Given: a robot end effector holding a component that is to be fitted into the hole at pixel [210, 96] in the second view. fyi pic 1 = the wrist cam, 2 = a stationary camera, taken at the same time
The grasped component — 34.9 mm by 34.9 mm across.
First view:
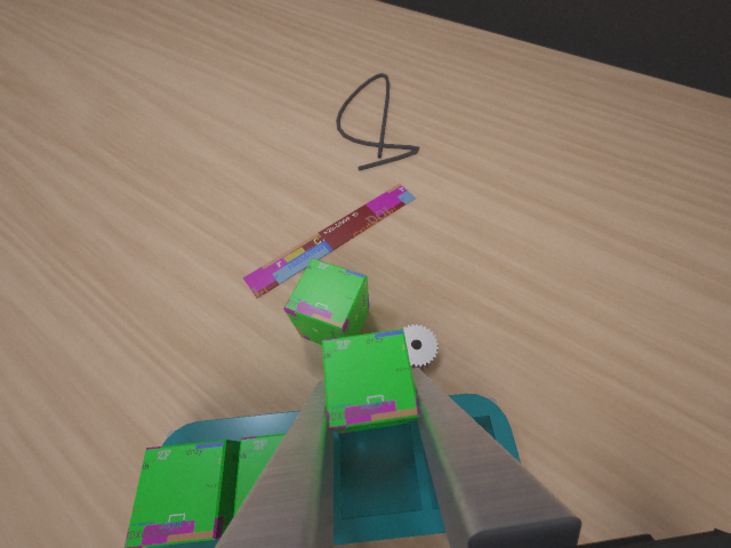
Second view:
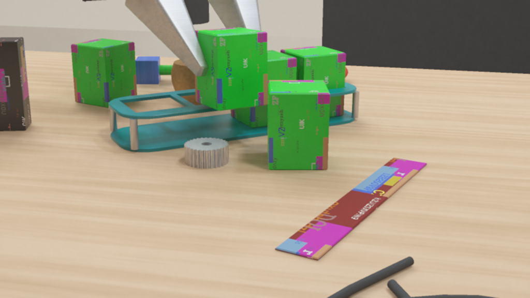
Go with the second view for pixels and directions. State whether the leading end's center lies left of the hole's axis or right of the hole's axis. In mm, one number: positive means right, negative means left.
14.1
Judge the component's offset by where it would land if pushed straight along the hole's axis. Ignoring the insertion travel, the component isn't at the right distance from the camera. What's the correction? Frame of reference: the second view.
Move it farther from the camera.
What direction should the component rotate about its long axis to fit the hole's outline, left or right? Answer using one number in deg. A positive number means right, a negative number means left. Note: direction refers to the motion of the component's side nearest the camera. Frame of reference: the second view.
-2
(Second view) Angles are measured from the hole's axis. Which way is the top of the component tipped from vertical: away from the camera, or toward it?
away
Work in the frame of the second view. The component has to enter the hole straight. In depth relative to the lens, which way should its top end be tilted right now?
Toward the lens
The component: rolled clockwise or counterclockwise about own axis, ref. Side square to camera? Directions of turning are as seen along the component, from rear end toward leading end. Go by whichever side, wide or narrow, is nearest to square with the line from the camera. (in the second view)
Counterclockwise
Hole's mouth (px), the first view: (378, 468)
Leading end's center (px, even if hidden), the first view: (371, 392)
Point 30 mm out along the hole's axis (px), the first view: (377, 469)
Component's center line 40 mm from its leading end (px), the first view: (368, 378)
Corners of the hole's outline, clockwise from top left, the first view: (338, 431), (410, 423), (422, 510), (342, 519)
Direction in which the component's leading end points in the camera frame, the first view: [0.03, 0.44, 0.90]
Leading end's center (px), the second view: (231, 103)
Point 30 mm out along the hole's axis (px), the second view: (209, 53)
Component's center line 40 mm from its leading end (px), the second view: (229, 42)
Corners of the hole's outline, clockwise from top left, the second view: (175, 93), (223, 88), (245, 99), (195, 105)
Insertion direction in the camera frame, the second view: [0.00, 0.95, 0.30]
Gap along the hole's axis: 2.9 mm
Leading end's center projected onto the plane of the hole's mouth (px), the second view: (231, 108)
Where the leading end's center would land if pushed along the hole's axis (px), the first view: (371, 393)
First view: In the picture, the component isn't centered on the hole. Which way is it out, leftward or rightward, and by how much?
Leftward, 3.0 mm
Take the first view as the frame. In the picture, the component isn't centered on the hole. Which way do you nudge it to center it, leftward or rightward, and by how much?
Rightward, 3.0 mm
